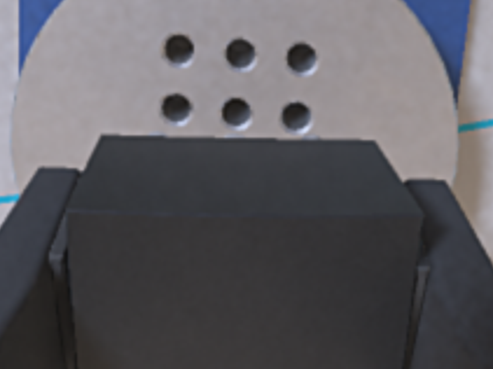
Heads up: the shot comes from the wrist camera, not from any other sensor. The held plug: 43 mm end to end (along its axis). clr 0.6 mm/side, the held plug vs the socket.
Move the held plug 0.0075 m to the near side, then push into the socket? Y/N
No. Swing the held plug's rear end 2° left, pivoting on its leading end. Turn it 2° clockwise, as seen from its rear end. Then make that move, and slide it straight in.
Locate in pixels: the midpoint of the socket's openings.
[238, 84]
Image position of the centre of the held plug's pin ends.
[233, 183]
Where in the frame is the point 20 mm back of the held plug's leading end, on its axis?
[237, 235]
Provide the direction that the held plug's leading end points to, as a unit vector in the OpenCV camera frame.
[-0.05, -0.21, 0.98]
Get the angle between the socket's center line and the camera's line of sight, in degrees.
15
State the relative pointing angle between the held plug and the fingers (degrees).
10
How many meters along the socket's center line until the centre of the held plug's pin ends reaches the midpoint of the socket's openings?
Can't tell exactly when looking along the axis: probably 0.0240 to 0.0400 m. A side view would help.
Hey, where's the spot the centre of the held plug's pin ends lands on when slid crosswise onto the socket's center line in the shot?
[234, 138]
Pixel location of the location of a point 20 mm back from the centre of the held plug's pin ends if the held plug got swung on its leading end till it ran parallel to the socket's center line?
[230, 239]
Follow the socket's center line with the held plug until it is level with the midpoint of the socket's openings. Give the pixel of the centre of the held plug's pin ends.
[237, 120]
